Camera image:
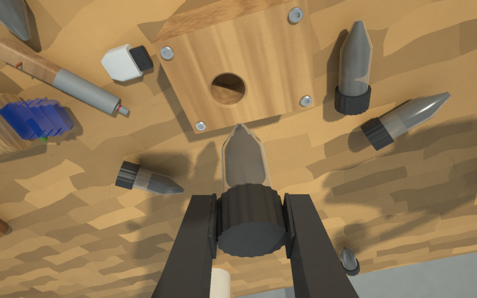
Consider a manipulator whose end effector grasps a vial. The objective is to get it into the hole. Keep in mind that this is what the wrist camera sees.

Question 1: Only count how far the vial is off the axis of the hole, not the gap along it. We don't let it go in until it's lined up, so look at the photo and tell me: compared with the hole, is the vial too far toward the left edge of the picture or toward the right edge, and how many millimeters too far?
Toward the right edge, 6 mm

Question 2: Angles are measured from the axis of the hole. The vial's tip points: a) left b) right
a

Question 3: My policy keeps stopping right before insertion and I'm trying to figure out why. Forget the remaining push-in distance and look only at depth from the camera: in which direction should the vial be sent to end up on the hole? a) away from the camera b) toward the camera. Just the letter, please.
b
